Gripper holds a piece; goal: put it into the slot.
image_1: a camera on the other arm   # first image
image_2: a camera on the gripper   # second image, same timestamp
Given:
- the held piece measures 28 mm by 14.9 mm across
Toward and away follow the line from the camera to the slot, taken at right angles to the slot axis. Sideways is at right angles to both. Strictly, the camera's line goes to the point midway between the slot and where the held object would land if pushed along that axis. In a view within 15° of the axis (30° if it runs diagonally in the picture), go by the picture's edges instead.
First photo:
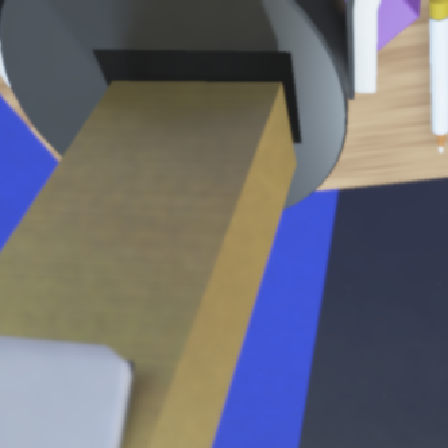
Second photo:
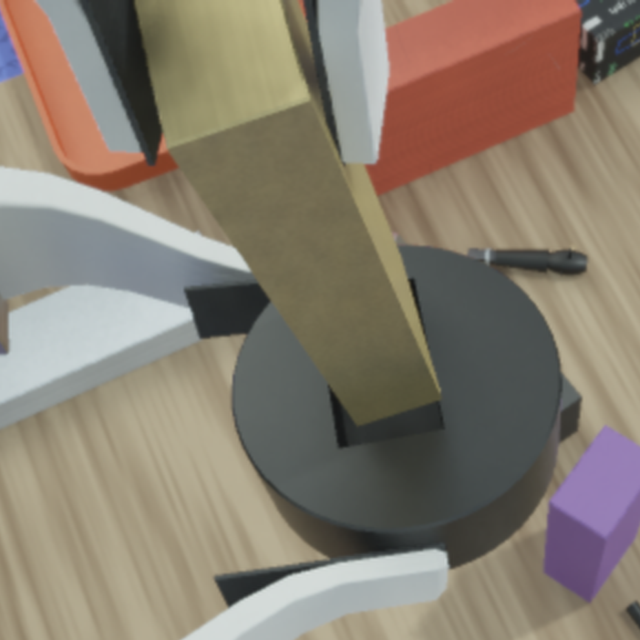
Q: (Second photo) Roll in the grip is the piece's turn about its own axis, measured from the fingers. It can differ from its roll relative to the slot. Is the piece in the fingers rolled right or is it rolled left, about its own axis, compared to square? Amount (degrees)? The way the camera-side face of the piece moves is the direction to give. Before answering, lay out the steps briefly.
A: Across its leading end, its midline runs from [338, 353] to [421, 326]
Square in the fingers, that would run from [337, 340] to [422, 340]
So it's rolled about 19° right
Answer: right, 19°

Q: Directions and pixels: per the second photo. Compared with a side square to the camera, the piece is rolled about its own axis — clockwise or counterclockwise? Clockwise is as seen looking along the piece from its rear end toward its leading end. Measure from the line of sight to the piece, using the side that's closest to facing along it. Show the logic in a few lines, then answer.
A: Across its leading end, its midline runs from [338, 353] to [421, 326]
Square to the camera, that would run from [341, 360] to [418, 320]
So it's rolled about 11° clockwise
Answer: clockwise

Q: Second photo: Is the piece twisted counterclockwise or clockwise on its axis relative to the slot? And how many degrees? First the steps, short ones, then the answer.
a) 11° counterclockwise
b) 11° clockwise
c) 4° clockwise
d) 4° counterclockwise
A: Across its leading end, its midline runs from [338, 353] to [421, 326]
Matched to the slot, that would run from [337, 351] to [422, 329]
So it's rolled about 4° counterclockwise
Answer: d

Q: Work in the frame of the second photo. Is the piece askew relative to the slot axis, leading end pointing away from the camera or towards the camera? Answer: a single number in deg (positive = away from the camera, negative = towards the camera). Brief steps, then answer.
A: If it were straight, the piece would be seen about 35° from end-on
It's seen about 30° from end-on
Its rear end leans 35 - 30 = 5° towards the camera, so its leading end points away from the camera
Answer: 5

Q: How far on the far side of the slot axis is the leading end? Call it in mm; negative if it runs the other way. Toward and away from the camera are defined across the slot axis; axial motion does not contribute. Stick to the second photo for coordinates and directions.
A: 0.9

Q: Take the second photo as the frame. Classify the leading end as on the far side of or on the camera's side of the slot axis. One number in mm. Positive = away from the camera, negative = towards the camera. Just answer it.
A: 0.9

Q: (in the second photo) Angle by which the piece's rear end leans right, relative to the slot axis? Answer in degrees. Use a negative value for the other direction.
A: -7

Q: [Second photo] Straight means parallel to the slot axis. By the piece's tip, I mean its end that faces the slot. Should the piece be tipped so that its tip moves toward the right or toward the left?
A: Its tip should move toward the left.
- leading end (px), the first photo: [208, 123]
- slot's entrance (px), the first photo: [205, 100]
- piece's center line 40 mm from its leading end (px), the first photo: [126, 302]
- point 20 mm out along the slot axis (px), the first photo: [186, 187]
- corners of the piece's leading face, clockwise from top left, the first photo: [113, 80], [282, 81], [296, 162], [145, 158]
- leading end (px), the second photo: [379, 340]
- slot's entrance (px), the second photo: [377, 360]
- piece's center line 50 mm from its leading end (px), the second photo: [279, 146]
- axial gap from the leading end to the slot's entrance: 4.2 mm
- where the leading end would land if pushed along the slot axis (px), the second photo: [383, 354]
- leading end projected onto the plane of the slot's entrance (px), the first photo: [212, 106]

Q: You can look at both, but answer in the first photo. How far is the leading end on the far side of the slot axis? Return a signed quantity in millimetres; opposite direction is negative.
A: 0.7

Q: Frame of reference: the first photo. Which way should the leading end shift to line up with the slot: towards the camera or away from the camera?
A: towards
